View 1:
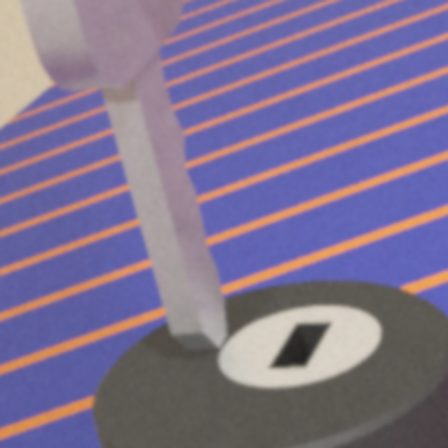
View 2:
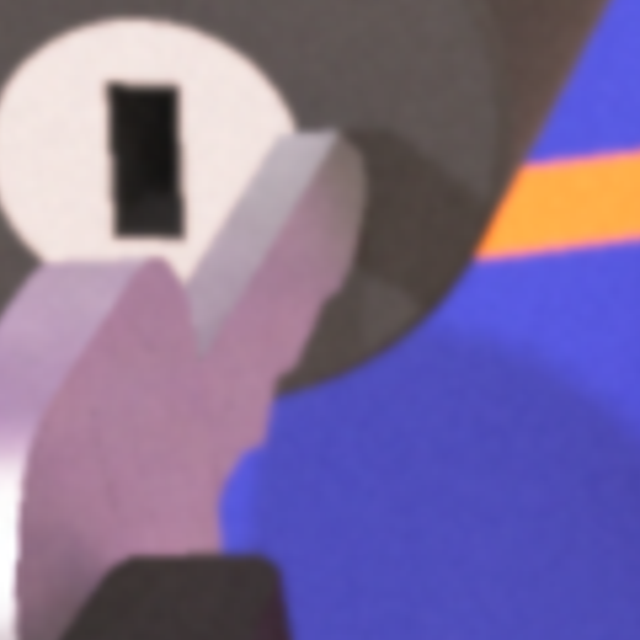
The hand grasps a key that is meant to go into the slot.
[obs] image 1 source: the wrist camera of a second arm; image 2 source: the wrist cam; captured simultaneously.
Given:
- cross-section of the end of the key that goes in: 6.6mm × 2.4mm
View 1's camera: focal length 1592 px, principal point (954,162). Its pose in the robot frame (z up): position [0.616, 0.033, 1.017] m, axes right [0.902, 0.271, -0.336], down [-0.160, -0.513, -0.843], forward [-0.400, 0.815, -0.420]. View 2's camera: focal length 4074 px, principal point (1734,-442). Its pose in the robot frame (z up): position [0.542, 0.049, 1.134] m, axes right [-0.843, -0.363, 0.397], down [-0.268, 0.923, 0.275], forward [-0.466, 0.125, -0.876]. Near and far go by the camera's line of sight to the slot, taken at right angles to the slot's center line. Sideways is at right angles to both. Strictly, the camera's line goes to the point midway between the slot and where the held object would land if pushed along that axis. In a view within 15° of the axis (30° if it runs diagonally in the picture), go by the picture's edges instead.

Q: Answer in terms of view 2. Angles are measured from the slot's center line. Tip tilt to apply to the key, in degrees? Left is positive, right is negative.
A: -2°
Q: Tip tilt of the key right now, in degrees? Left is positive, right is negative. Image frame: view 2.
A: +2°
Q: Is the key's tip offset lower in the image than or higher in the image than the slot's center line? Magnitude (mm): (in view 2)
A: lower, 0.8 mm
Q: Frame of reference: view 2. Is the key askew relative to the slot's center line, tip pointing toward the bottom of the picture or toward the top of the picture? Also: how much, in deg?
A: down, 1°
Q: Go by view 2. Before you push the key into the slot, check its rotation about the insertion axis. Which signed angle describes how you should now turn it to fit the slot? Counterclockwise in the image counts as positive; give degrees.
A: -4°
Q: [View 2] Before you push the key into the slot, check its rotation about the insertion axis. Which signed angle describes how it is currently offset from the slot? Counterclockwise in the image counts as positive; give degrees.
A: +4°
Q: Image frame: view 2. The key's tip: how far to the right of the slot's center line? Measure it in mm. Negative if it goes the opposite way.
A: 7.6
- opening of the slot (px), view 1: (301,345)
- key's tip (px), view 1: (208,342)
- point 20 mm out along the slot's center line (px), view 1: (256,124)
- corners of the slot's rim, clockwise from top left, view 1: (296,323), (333,322), (306,368), (267,369)
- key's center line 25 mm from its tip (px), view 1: (131,64)
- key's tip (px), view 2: (334,177)
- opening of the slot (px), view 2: (146,161)
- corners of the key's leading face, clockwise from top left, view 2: (302,156), (361,153), (366,197), (307,200)
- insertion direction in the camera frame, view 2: [-0.06, -0.28, 0.96]
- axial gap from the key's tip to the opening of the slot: 0.2 mm
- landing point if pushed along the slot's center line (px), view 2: (335,174)
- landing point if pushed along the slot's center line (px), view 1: (208,344)
